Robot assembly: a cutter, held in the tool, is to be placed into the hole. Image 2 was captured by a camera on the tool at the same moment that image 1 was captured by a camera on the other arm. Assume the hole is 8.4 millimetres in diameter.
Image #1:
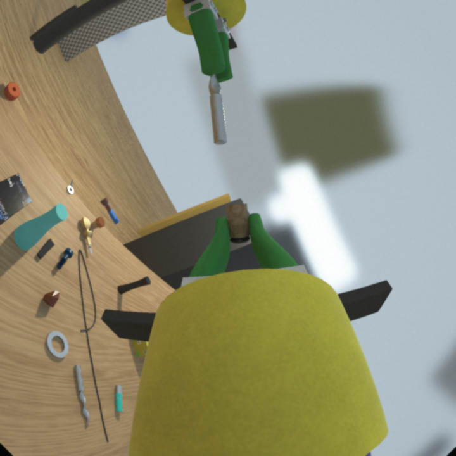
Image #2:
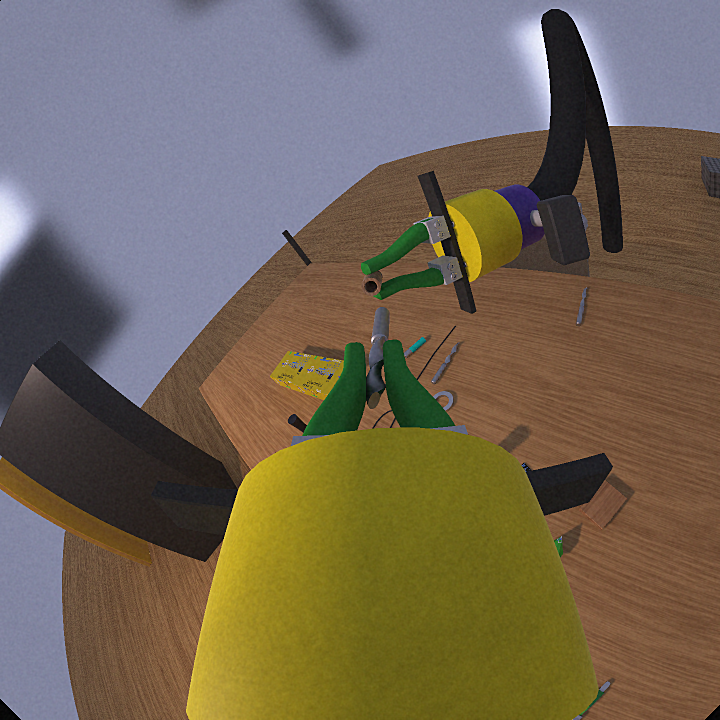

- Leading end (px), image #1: (220, 143)
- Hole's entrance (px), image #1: (236, 204)
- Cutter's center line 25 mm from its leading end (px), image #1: (217, 108)
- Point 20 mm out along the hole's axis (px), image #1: (233, 173)
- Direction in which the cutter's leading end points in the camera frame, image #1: [0.11, 0.99, 0.09]
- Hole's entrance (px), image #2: (371, 286)
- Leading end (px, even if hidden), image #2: (382, 313)
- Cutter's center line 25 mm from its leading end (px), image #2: (380, 332)
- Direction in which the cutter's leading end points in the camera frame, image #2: [0.09, -0.50, 0.86]
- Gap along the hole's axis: 38.9 mm
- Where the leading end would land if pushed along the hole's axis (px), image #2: (385, 290)
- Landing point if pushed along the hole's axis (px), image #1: (227, 205)
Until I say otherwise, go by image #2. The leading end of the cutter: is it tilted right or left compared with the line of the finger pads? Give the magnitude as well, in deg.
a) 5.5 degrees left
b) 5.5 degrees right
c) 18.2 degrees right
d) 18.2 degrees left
b
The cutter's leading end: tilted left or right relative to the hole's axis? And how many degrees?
Left, 0.7 degrees
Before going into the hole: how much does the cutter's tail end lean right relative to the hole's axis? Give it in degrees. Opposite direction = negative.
0.7
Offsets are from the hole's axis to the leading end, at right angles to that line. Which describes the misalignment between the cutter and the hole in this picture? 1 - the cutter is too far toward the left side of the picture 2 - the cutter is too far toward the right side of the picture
2
